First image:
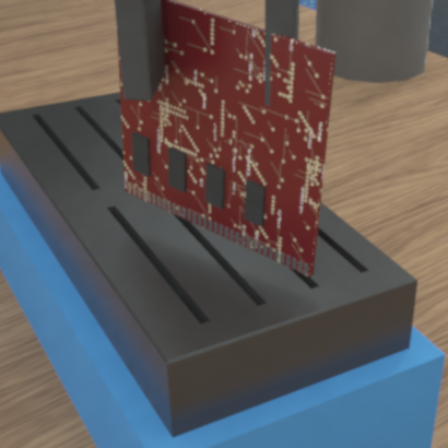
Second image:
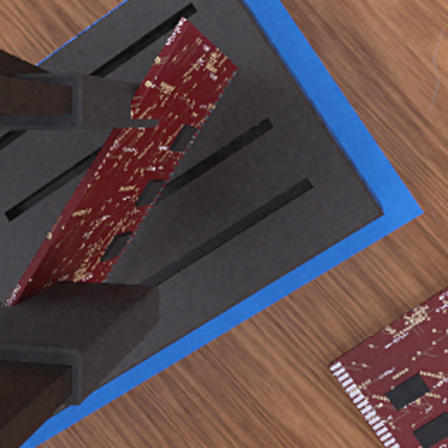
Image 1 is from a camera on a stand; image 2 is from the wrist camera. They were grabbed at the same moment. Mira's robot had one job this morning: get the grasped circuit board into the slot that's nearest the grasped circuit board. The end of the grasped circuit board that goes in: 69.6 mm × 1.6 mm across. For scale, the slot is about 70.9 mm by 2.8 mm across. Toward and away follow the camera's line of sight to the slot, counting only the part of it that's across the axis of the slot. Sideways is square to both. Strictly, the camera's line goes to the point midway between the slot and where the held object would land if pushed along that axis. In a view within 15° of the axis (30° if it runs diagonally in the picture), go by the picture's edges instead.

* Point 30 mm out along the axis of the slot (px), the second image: x=115, y=214
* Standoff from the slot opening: 6.8 mm
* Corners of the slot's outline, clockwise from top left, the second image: x=38, y=268, x=266, y=117, x=273, y=127, x=43, y=278
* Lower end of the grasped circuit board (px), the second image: x=158, y=191
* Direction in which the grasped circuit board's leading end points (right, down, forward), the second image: [0.20, 0.05, 0.98]
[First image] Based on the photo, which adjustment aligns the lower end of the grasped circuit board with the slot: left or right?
Left
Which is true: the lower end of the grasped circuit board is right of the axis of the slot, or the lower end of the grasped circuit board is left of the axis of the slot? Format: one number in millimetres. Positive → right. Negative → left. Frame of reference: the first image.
2.5
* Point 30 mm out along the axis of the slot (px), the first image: x=202, y=153
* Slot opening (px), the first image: x=206, y=244
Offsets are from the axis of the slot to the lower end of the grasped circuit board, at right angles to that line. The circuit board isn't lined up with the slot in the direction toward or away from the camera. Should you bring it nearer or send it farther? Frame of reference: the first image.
Farther
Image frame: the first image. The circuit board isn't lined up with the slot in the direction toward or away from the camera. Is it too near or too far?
Too near
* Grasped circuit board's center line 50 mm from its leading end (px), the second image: x=96, y=201
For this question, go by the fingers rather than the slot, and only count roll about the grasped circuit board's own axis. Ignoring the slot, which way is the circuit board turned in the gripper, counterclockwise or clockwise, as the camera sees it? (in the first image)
It's turned clockwise in the gripper.
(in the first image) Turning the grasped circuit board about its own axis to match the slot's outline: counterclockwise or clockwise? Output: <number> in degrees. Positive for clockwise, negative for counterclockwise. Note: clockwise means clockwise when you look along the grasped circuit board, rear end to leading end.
25
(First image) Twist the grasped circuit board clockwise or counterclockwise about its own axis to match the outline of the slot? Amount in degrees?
Clockwise, 25 deg
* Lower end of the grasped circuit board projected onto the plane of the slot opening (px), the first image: x=214, y=251
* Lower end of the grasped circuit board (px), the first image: x=214, y=231
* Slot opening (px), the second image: x=151, y=200
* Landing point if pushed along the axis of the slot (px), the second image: x=165, y=188
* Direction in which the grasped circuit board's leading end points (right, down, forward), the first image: [-0.08, 0.81, 0.58]
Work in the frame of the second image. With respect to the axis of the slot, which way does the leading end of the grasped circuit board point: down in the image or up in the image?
Down
